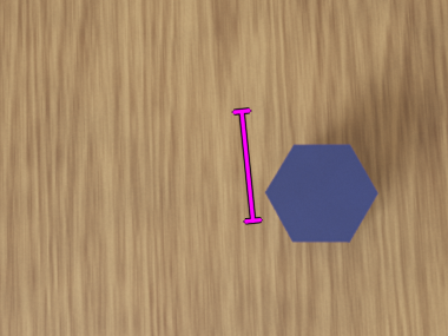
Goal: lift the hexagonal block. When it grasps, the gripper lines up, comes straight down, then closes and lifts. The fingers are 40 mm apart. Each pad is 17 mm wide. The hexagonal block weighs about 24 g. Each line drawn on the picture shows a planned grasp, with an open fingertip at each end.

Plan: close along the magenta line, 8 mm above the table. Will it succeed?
No
